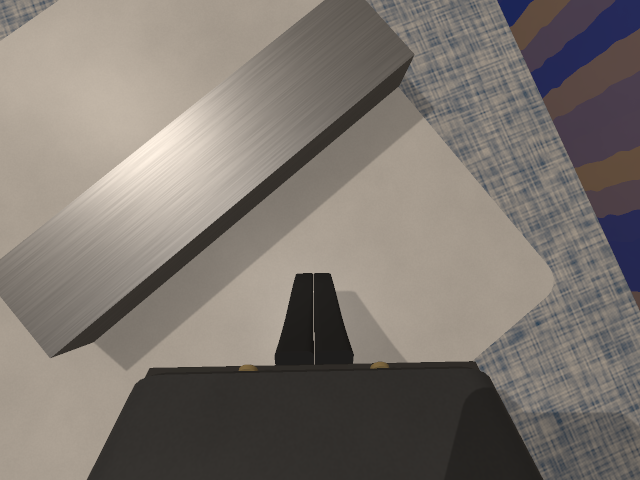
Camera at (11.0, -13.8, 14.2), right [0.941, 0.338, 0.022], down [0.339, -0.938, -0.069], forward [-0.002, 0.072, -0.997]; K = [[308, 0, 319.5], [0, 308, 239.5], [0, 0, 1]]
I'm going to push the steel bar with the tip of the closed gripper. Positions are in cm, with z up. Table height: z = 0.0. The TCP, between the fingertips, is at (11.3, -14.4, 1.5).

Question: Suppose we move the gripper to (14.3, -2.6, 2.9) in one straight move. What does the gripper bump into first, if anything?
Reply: Nothing

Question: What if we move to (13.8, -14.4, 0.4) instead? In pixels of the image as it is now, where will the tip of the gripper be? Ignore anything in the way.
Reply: (367, 294)
